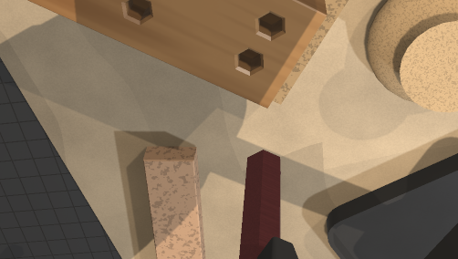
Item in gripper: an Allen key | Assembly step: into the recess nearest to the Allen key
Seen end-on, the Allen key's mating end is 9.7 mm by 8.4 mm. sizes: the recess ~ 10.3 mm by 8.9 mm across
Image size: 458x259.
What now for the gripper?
It's lined up and straight, so slide it straight in.
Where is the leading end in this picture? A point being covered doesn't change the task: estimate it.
(264, 163)
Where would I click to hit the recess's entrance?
(270, 25)
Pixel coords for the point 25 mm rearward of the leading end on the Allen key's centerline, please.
(261, 235)
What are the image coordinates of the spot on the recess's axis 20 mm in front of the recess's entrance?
(269, 51)
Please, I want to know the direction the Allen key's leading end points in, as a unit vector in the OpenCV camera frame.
[0.04, -0.48, 0.87]
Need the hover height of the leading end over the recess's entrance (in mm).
80.0 mm
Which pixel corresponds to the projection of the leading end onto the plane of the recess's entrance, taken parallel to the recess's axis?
(270, 26)
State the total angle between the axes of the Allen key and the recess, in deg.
0°
